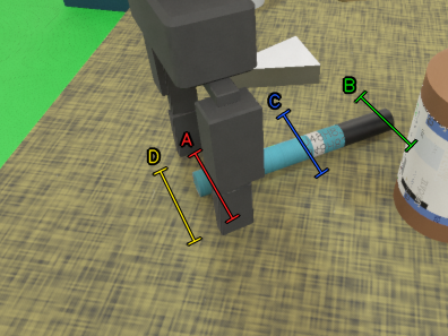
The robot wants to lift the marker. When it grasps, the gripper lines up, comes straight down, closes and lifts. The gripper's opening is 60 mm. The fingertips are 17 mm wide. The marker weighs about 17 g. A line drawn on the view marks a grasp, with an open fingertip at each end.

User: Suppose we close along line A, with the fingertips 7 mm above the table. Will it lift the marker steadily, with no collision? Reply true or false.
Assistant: true
